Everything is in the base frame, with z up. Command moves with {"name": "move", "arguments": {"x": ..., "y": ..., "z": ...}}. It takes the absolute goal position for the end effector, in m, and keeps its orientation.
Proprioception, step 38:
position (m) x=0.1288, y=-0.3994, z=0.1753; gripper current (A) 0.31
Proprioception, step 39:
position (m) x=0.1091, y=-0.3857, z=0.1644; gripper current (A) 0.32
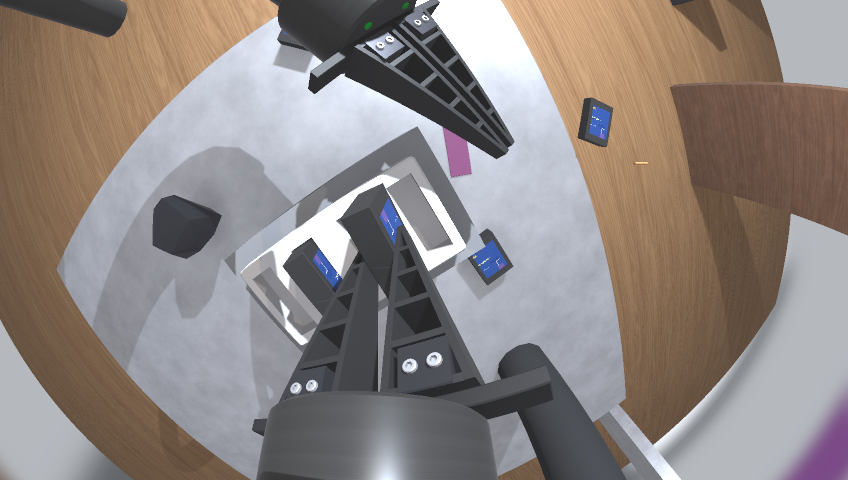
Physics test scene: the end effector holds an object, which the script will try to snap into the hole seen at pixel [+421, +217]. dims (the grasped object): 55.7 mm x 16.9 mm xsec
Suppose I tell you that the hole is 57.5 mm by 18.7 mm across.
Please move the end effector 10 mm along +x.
{"name": "move", "arguments": {"x": 0.1191, "y": -0.3857, "z": 0.1644}}
